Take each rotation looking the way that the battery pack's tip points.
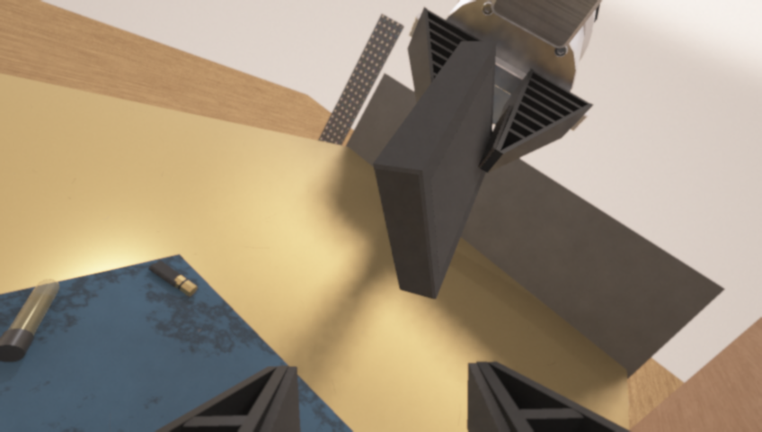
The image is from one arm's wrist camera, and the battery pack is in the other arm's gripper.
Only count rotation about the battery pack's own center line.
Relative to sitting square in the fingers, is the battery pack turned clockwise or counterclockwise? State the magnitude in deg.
clockwise, 29.5°

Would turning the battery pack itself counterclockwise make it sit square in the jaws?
yes
